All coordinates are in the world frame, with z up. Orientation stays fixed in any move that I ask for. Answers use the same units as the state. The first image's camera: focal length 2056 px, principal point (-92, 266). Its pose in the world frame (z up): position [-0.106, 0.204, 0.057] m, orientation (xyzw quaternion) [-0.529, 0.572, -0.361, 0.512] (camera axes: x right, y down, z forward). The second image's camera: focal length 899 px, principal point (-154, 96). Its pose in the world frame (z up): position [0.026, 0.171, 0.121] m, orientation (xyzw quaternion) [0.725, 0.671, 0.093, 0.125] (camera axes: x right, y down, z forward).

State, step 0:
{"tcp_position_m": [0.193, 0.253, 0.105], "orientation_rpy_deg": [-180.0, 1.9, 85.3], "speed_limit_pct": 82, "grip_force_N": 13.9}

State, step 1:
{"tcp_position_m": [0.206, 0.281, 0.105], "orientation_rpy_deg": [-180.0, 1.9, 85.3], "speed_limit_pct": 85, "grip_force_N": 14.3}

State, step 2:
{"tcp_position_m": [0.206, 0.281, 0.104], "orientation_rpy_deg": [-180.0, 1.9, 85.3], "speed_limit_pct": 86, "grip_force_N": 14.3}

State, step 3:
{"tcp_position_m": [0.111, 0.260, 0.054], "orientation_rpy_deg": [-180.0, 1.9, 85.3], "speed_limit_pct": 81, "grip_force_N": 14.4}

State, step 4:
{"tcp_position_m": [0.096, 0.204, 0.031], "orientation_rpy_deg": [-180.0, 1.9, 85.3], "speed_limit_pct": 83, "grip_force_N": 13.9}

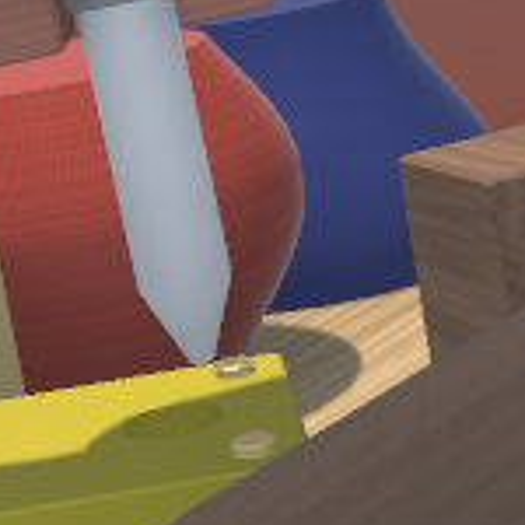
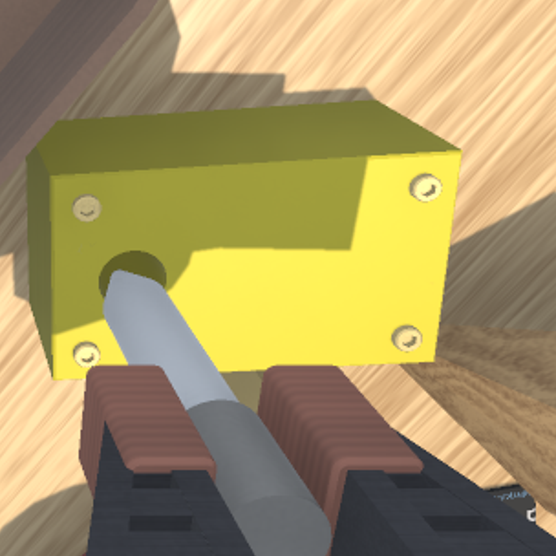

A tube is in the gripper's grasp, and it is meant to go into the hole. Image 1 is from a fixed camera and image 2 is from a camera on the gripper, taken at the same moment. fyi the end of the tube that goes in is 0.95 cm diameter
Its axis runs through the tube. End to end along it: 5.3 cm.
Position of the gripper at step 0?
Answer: [0.193, 0.253, 0.105]

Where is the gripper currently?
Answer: [0.096, 0.204, 0.031]

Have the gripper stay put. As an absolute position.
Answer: [0.096, 0.204, 0.031]
